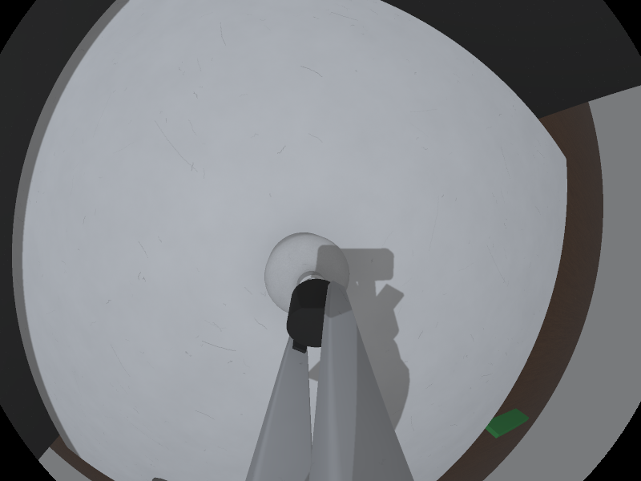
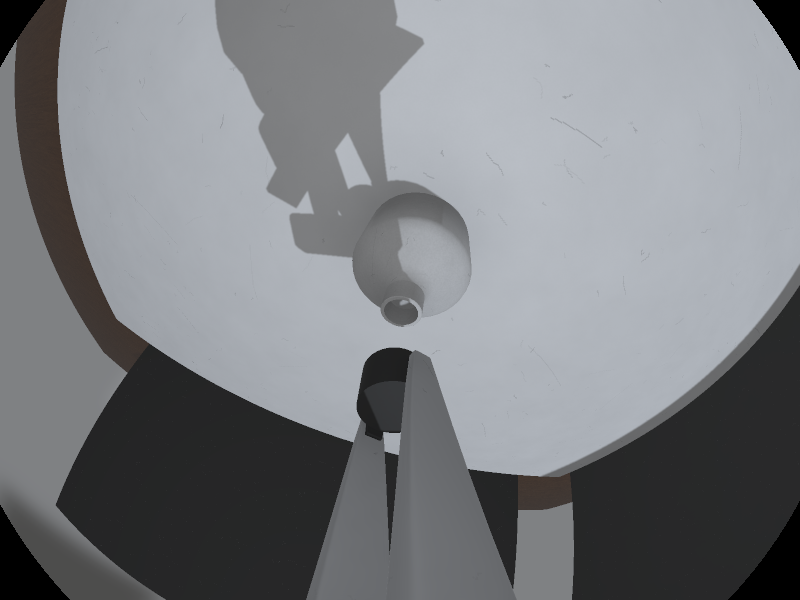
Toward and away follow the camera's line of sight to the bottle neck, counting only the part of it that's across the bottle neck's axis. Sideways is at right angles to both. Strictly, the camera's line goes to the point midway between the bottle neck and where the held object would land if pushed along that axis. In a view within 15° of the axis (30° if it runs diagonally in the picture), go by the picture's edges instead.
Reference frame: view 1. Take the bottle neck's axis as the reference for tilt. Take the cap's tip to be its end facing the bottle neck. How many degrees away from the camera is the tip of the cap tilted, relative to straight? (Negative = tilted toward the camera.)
-13.7°
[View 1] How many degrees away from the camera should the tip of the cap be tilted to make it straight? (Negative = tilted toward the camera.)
13.7°
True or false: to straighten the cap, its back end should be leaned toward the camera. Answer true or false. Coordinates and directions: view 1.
true
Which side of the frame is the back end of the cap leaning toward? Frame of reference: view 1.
Left
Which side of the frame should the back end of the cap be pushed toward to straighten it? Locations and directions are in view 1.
Right
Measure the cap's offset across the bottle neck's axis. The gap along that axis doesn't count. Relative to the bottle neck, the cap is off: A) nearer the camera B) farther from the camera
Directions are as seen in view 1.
A
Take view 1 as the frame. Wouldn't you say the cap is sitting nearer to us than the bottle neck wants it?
Yes
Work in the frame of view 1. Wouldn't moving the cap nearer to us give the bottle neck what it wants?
No
